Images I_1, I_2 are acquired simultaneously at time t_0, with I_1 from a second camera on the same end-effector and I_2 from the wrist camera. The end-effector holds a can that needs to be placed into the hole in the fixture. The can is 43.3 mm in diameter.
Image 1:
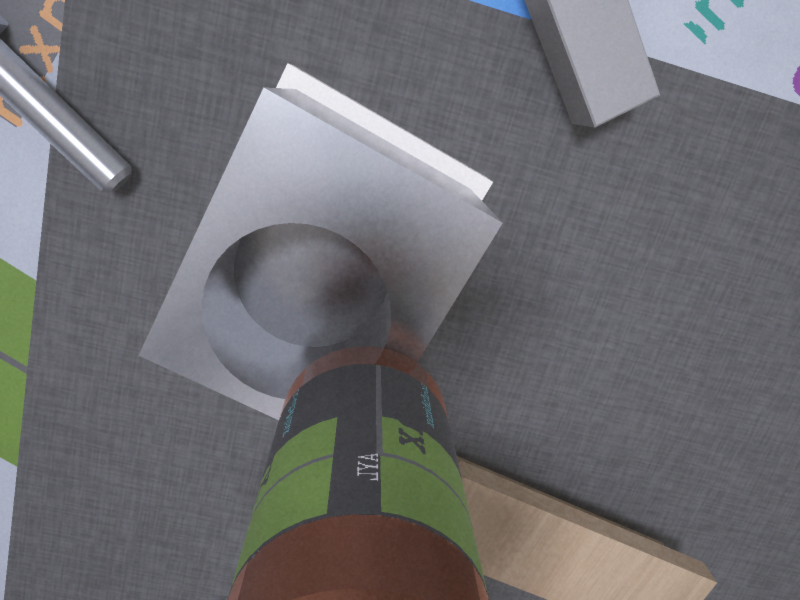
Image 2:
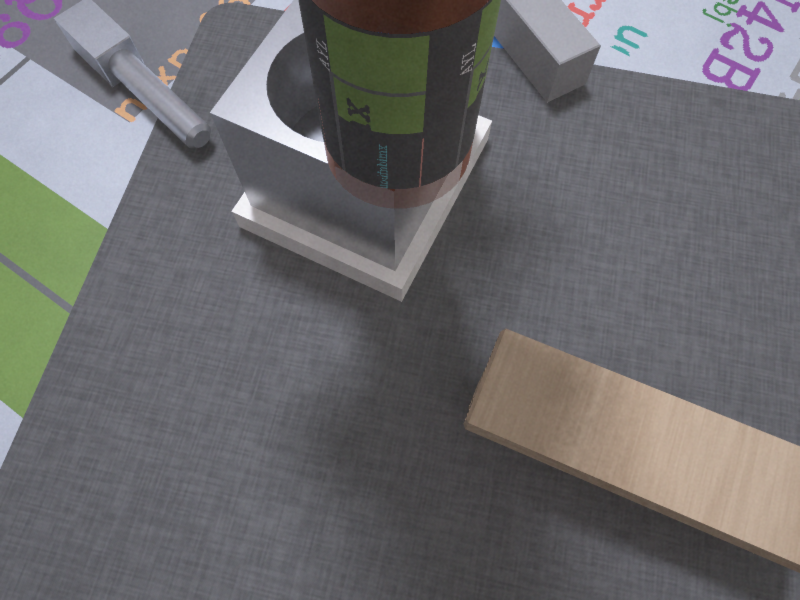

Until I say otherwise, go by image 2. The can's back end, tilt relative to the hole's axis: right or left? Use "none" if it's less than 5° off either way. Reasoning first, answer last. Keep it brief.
Leading end at (398, 148)
50 mm back along its center line: (399, 18)
If it were straight, that would be at (397, 17)
The difference has a component of 1.6 px right
At about 4.43 px/mm, that's 1.6 / 4.43 = 0.4 mm
Its back end leans asin(0.4 / 50) = 0° that way
=> none

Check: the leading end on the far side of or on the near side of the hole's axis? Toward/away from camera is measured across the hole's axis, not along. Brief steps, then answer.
Image 2: leading end at (398, 148), hole at (341, 80)
Image 1: leading end at (364, 418), hole at (297, 316)
Let g be the gap along the axis, d the offset away from image 2's camera, and s the offset to the right in image 2
s ≈ 16.0 mm
In image 2 it looks -20.8 mm out along the axis: 0.66 g + 0.75 d - 0.04 s = -20.8
In image 1 it looks 19.6 mm out along the axis: 0.36 g - 0.86 d - 0.37 s = 19.6
Solving: g = 2.2 mm, d = -28.8 mm
=> near side

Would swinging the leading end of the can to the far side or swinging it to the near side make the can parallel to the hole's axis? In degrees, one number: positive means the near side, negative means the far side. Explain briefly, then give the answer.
Leading end at (398, 148)
50 mm back along its center line: (399, 18)
If it were straight, that would be at (397, 17)
The difference has a component of 1.3 px to the near side
At about 3.39 px/mm, that's 1.3 / 3.39 = 0.4 mm
Its back end leans asin(0.4 / 50) = 0° that way
=> 0
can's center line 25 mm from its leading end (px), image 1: (363, 473)
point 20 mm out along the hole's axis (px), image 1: (285, 346)
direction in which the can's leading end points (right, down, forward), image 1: [-0.04, -0.32, 0.95]
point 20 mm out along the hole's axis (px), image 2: (335, 32)
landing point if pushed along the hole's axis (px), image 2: (398, 153)
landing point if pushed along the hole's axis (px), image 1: (364, 413)

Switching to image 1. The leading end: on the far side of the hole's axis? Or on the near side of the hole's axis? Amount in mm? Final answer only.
far side, 24.7 mm
